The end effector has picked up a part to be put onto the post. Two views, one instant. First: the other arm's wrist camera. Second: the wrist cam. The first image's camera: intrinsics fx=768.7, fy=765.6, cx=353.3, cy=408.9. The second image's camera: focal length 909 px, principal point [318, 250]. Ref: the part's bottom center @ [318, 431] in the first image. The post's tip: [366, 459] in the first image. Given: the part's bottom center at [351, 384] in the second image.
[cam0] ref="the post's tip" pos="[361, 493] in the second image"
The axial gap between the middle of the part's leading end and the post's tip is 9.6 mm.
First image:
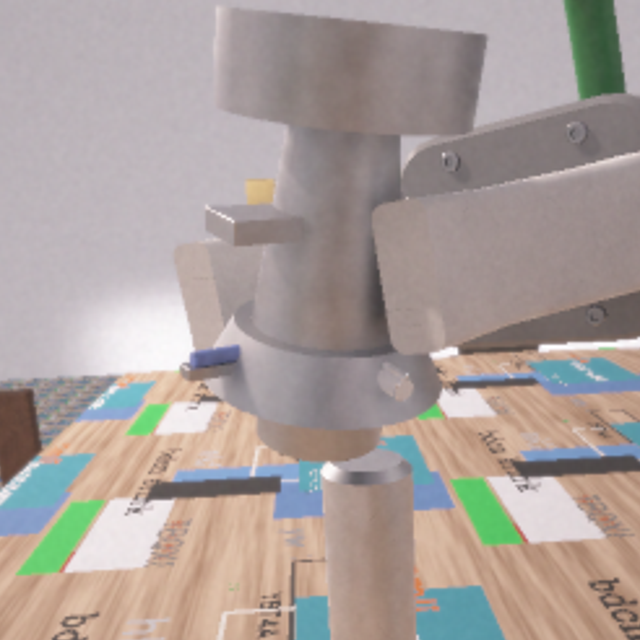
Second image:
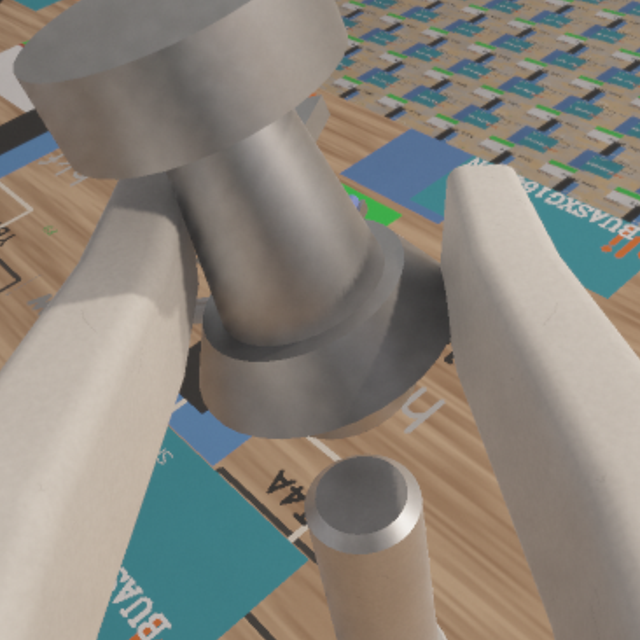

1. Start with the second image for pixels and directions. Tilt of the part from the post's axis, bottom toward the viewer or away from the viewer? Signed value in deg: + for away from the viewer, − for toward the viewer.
-6

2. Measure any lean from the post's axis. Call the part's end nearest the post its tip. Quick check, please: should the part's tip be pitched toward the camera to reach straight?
No

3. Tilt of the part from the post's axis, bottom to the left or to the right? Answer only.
right
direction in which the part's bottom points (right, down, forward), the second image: [0.36, 0.77, 0.53]
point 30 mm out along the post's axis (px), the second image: [336, 358]
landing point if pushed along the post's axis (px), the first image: [321, 480]
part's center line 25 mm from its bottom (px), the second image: [292, 266]
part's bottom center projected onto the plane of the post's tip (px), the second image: [357, 423]
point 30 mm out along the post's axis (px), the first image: [360, 310]
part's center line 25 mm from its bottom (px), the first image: [329, 302]

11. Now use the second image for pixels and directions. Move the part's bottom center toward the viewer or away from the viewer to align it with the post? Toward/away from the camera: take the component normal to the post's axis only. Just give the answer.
toward

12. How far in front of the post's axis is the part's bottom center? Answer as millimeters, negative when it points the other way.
-13.8

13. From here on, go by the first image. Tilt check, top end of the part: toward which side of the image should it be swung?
Left

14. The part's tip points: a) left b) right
a

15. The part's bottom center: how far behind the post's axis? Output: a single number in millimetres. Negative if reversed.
-10.7

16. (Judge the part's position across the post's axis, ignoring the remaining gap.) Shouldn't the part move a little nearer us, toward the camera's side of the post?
No
